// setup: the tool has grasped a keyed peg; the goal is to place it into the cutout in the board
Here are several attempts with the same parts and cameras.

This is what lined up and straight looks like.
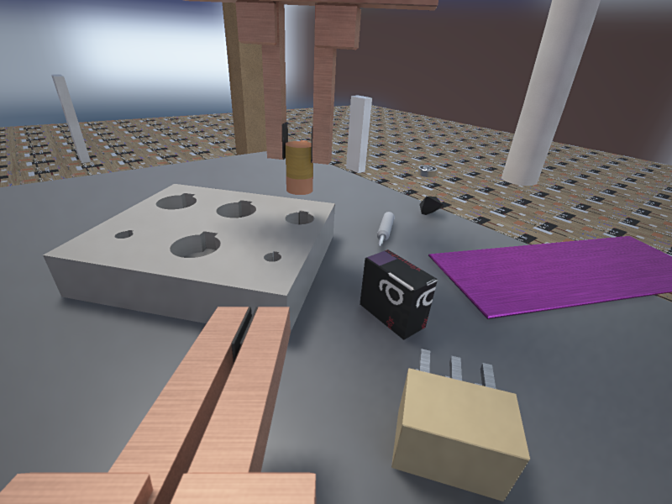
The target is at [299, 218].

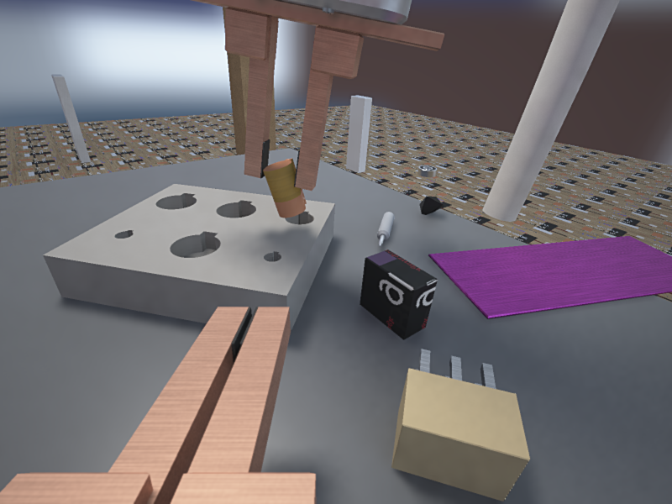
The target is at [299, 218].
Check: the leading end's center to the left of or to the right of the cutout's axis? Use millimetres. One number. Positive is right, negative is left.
-4.5

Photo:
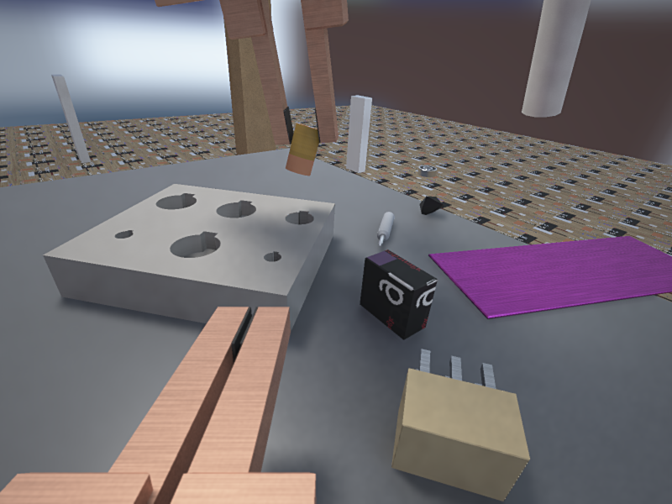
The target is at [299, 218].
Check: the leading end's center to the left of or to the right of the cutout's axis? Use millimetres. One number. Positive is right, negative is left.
-1.1

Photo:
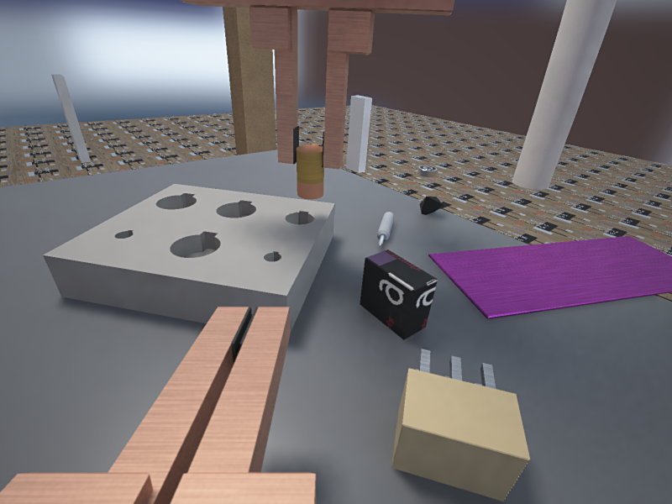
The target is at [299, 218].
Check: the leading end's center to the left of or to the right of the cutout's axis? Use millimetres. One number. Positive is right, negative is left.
+6.9

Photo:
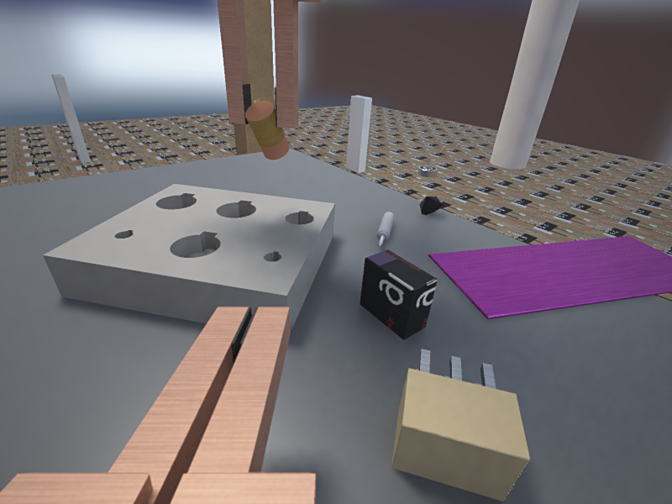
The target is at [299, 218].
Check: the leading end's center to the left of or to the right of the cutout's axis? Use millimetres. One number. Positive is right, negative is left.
-14.1

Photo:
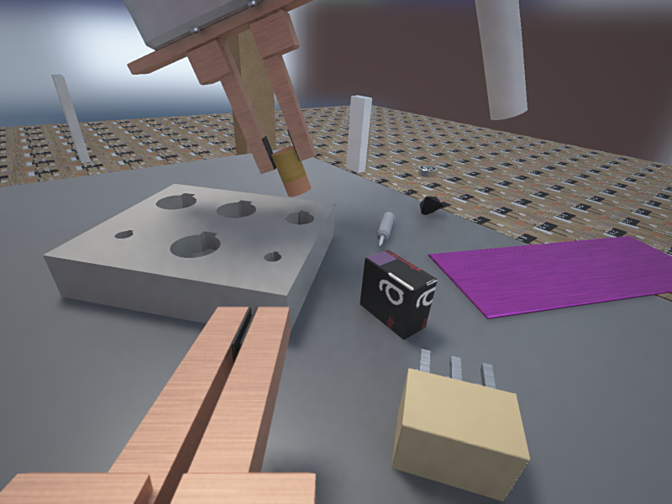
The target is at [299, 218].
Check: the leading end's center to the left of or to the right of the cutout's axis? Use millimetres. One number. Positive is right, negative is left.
0.0

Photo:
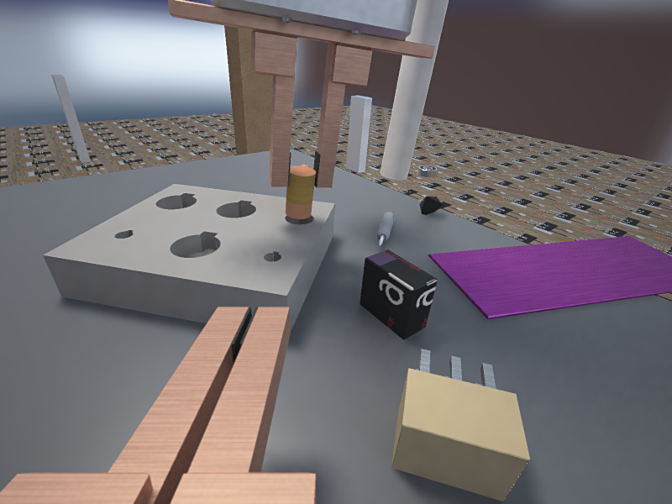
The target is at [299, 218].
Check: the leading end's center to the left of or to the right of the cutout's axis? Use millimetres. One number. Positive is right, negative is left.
-0.9

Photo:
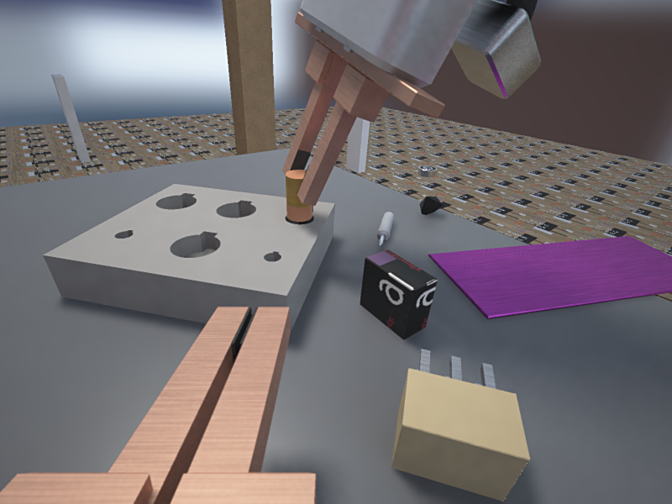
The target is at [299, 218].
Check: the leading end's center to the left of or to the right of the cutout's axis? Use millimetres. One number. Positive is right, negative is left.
-0.1
